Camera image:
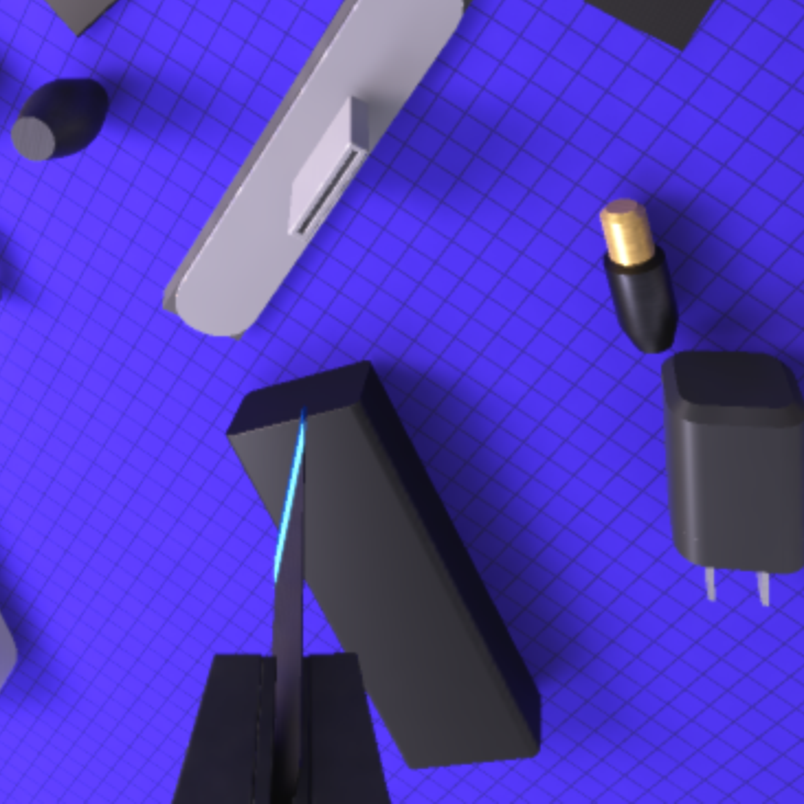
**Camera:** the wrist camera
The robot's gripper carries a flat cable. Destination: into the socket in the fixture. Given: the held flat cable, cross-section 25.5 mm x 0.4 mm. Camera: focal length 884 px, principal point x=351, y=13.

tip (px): x=291, y=474
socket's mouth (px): x=327, y=193
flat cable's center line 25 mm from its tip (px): x=287, y=596
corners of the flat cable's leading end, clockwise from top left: x=302, y=409, x=305, y=409, x=279, y=537, x=277, y=537
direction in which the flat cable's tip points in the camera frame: [-0.04, -0.17, 0.98]
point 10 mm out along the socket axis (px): x=326, y=220
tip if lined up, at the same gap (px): x=319, y=439
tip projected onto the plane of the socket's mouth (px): x=307, y=221
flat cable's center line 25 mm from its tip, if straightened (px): x=281, y=630
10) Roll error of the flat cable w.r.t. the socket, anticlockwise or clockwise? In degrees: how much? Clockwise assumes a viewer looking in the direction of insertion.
anticlockwise, 19°
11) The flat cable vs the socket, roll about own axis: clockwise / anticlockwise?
anticlockwise
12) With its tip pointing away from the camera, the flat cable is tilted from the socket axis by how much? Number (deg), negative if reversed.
15
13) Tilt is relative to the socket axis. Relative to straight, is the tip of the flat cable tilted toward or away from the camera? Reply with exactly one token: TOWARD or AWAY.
AWAY
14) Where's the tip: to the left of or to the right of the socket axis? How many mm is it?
left, 4 mm
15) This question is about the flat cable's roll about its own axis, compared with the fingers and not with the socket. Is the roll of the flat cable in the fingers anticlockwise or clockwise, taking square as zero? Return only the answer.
clockwise
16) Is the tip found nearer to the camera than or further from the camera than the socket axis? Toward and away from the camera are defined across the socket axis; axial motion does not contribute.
further
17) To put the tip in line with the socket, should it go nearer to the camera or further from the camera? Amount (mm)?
nearer, 8 mm
